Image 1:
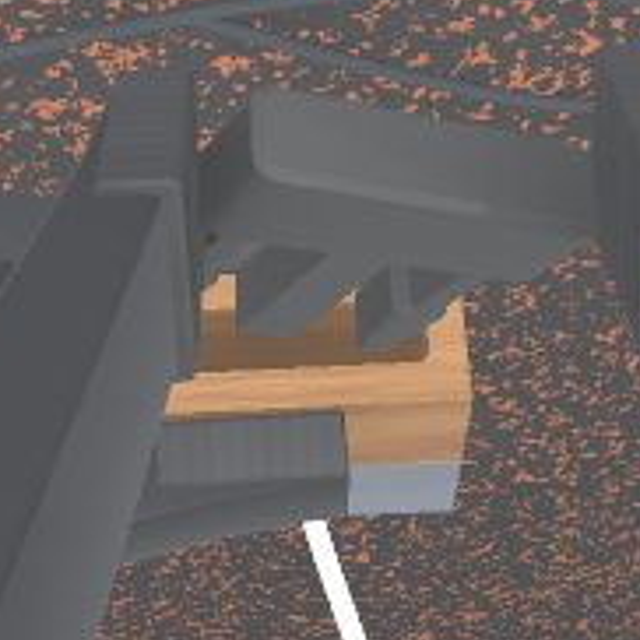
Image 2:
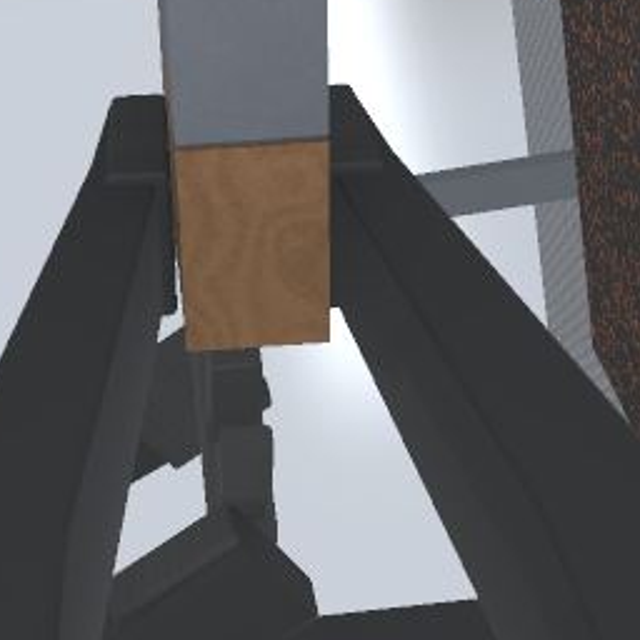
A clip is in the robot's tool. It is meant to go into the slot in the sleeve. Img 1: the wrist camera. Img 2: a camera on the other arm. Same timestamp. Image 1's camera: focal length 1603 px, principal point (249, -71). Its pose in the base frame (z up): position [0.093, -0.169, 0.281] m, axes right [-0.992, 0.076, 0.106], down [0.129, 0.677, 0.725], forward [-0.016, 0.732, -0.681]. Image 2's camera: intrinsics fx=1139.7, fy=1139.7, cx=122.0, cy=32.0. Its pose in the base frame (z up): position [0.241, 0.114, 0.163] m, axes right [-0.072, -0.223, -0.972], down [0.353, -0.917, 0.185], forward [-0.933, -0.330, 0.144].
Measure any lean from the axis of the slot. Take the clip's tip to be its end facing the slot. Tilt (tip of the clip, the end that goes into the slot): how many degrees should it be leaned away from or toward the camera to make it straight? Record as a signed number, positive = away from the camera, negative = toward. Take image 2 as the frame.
27°
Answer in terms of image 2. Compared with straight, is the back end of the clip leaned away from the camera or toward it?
Away from the camera
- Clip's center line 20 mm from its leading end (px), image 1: (333, 246)
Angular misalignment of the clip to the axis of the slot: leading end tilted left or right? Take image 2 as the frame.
Right
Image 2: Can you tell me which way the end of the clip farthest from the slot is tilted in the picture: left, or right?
Left
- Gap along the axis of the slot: 15.0 mm
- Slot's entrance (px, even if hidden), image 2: (238, 250)
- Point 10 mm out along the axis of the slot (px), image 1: (278, 309)
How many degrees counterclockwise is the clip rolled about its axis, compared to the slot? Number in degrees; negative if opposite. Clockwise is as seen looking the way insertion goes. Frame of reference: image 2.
-1
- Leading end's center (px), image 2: (234, 343)
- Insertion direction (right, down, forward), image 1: [0.06, 0.56, 0.83]
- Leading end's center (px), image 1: (261, 306)
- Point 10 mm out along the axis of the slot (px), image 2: (240, 307)
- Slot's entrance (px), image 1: (281, 336)
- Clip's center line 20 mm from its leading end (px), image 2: (232, 399)
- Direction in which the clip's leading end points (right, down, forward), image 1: [-0.41, 0.52, 0.75]
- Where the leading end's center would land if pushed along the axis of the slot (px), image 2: (230, 258)
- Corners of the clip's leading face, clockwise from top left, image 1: (134, 258), (379, 294), (384, 353), (133, 319)
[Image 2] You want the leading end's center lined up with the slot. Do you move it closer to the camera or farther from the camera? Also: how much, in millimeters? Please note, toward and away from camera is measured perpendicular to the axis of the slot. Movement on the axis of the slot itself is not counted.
2.1 mm farther
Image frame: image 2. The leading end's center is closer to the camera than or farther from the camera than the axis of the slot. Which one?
Closer
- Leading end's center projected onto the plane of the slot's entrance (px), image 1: (267, 347)
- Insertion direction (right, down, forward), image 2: [-0.07, -0.93, -0.35]
